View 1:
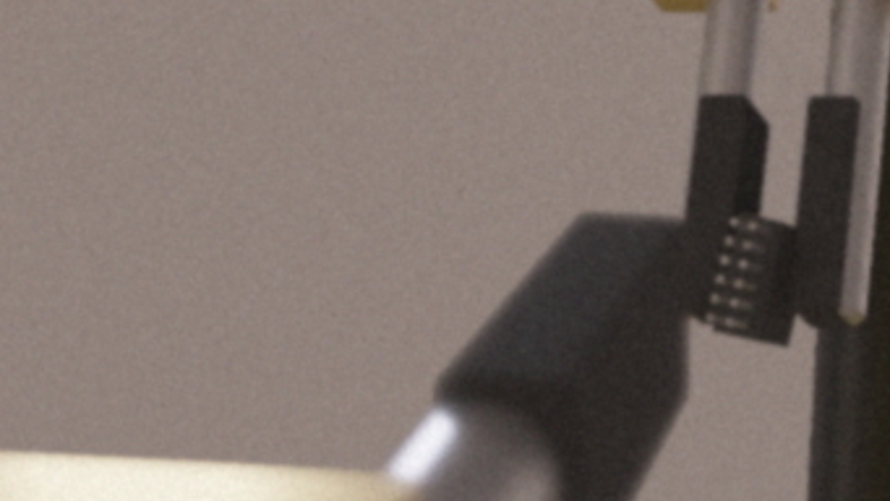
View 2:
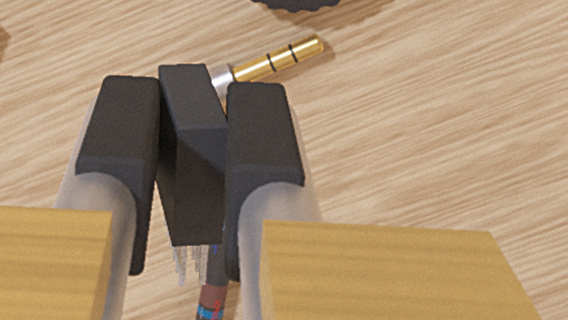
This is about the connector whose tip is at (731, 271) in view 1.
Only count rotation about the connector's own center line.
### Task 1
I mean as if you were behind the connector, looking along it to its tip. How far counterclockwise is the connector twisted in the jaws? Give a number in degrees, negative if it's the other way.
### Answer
10.9

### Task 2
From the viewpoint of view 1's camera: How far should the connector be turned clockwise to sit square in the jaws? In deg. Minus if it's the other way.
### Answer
-10.9

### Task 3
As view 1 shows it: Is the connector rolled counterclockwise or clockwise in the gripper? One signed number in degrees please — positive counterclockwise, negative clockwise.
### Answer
-10.9

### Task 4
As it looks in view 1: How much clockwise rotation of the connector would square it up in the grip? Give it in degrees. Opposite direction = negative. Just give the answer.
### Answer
-10.9
